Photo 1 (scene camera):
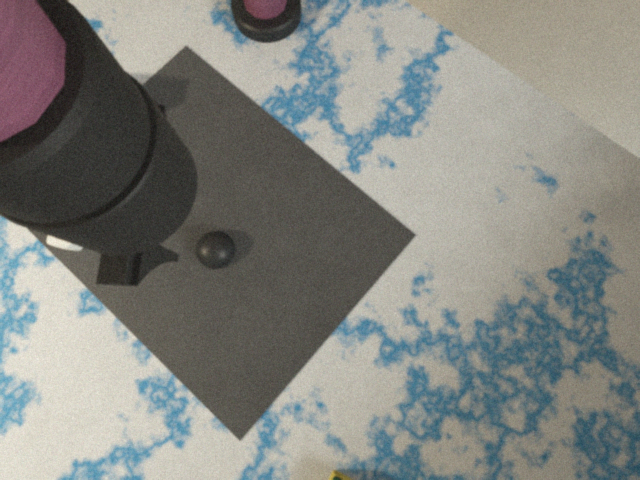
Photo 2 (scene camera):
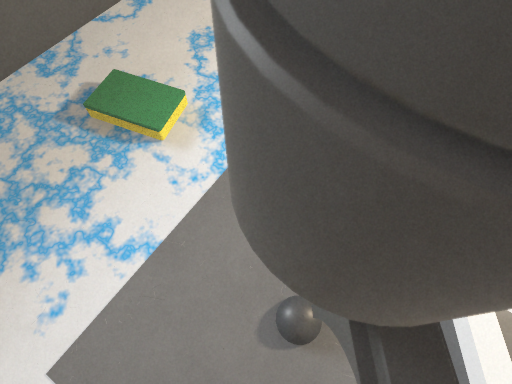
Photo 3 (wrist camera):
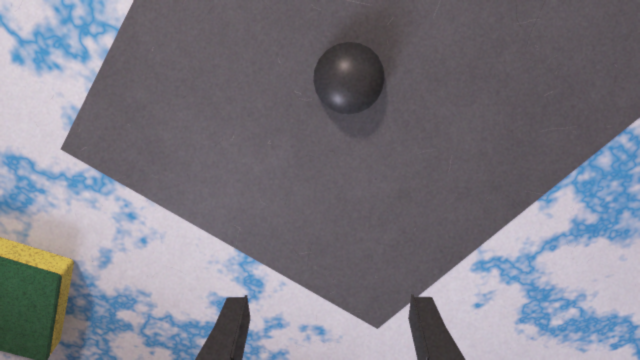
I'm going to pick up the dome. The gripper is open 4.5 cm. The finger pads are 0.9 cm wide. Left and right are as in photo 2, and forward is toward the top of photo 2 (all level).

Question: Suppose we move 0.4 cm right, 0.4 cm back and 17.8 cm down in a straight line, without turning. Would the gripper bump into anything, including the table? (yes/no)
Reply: yes
